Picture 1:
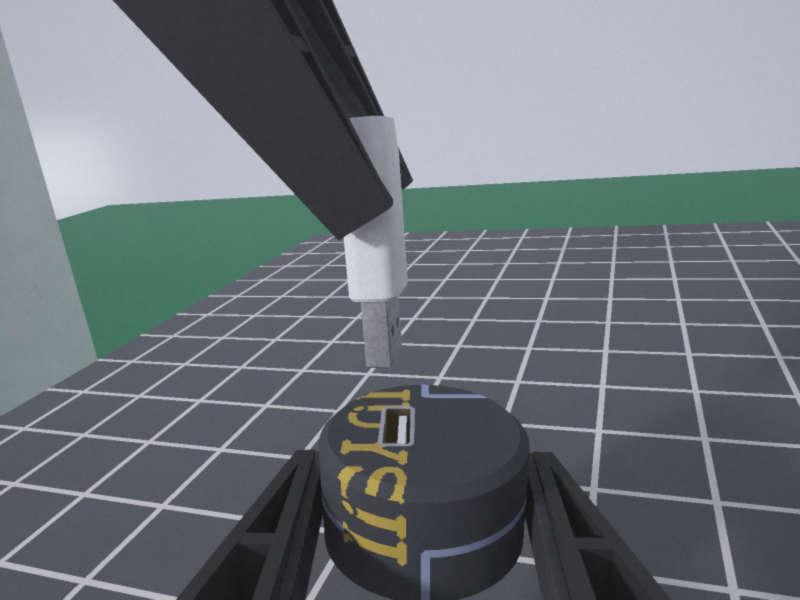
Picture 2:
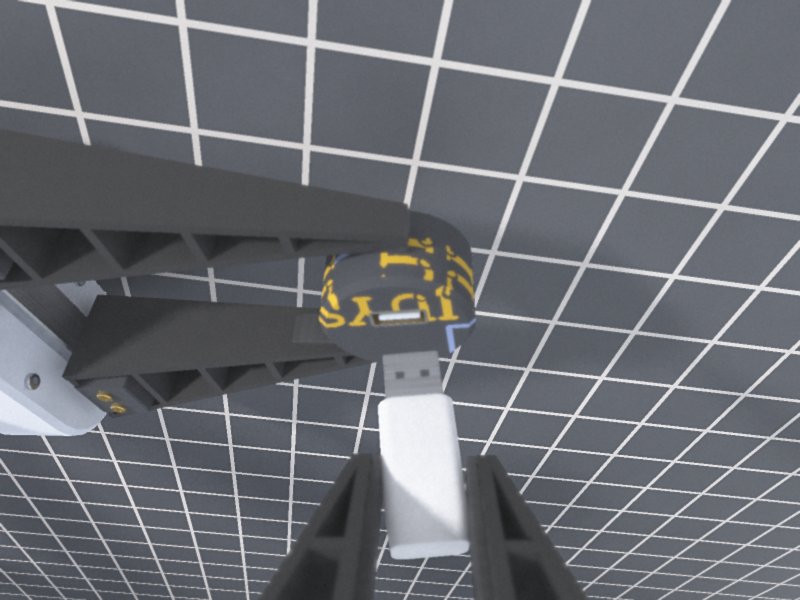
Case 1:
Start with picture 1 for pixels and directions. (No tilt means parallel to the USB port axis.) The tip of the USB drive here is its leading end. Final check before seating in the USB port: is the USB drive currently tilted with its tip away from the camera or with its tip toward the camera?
It is tilted with its tip 6° toward the camera.
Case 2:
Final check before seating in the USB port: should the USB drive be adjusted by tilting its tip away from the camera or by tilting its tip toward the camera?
It should be adjusted by tilting its tip 6° away from the camera.
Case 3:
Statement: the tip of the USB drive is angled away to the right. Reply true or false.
true
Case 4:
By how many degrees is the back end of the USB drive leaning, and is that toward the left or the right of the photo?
3°, toward the left.
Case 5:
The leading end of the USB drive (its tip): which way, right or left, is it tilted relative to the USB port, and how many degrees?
Right, 3°
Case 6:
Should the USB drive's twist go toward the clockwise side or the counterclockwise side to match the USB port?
counterclockwise
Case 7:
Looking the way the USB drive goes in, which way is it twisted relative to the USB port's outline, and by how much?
Clockwise, 7°
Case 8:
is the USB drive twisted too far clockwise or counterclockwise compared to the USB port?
clockwise
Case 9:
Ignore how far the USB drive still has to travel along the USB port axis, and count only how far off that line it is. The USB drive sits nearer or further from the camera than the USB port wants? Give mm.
Further, 3.3 mm.
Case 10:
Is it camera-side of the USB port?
No.
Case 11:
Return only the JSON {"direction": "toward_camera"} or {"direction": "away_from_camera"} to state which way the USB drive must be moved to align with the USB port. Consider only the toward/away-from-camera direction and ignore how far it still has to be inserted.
{"direction": "toward_camera"}
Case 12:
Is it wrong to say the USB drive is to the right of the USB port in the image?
Yes
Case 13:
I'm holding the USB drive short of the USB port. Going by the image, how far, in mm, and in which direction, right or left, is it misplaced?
1.9 mm, left
